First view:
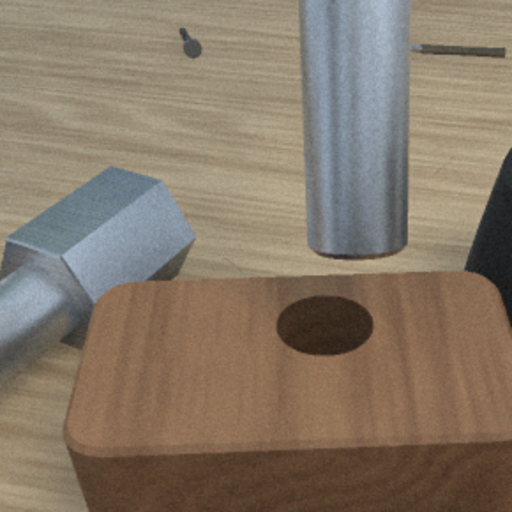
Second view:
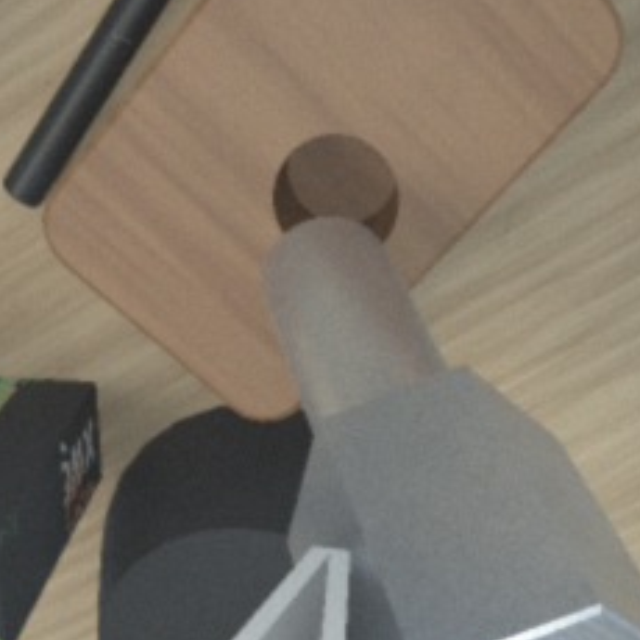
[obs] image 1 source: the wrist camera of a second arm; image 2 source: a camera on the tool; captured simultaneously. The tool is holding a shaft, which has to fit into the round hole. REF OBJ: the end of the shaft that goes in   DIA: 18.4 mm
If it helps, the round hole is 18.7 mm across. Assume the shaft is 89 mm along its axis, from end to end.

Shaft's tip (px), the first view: (357, 250)
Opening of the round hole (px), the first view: (324, 324)
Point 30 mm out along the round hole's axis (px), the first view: (322, 181)
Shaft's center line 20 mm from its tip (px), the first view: (356, 135)
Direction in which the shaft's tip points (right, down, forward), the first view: [0.03, 0.91, 0.42]
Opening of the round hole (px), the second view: (336, 201)
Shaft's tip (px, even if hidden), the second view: (323, 274)
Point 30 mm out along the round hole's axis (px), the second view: (327, 247)
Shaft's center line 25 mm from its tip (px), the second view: (366, 368)
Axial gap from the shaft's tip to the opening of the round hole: 13.7 mm
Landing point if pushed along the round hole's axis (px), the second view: (327, 252)
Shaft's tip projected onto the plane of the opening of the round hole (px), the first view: (356, 310)
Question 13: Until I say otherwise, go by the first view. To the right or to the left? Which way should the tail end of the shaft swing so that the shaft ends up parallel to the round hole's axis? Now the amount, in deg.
1.2 deg right
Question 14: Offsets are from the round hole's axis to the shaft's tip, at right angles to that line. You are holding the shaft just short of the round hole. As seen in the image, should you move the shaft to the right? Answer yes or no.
No
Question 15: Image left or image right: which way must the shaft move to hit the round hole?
Image left
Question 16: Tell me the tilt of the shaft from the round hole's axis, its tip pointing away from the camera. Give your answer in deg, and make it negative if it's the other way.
-20.5
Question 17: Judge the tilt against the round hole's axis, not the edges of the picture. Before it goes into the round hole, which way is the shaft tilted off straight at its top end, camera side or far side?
Far side
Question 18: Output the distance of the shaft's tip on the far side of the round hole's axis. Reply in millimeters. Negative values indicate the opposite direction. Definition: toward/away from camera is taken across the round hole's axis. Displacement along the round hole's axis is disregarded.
4.4
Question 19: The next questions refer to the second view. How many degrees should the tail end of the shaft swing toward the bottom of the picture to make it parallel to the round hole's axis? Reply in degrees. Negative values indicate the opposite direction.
-13.8
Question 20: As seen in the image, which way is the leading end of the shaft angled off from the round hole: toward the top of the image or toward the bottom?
top
